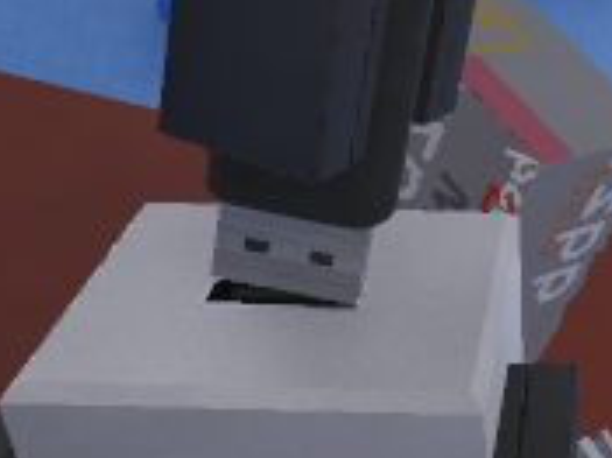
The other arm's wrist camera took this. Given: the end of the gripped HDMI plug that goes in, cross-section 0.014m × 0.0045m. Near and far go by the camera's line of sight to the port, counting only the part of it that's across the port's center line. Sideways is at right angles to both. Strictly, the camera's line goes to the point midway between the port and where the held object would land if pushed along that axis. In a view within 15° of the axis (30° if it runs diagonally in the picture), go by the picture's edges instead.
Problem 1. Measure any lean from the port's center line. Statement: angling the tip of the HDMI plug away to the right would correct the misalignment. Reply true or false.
true
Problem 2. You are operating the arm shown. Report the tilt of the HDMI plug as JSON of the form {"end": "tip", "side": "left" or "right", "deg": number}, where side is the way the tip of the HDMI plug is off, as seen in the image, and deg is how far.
{"end": "tip", "side": "left", "deg": 15}
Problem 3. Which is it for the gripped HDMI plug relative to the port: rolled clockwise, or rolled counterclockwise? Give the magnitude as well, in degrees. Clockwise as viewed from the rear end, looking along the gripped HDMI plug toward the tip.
Clockwise, 1°
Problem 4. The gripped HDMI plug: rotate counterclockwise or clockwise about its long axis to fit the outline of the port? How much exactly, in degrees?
Counterclockwise, 1°
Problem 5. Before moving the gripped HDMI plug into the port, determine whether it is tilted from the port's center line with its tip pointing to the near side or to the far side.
Near side
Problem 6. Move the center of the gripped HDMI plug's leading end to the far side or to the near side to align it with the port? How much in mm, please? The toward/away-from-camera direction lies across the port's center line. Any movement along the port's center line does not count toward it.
Far side, 2 mm
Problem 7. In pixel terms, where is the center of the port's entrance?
(286, 287)
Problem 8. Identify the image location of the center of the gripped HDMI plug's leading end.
(290, 281)
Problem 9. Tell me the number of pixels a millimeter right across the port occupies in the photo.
10.5
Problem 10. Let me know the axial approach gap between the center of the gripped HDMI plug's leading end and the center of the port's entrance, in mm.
2 mm
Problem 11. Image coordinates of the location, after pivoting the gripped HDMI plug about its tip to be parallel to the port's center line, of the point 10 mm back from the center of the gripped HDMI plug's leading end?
(277, 197)
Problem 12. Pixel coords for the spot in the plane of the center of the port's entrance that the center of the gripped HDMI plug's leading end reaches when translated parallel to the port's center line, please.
(293, 301)
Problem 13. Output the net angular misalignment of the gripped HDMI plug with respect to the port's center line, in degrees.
16°
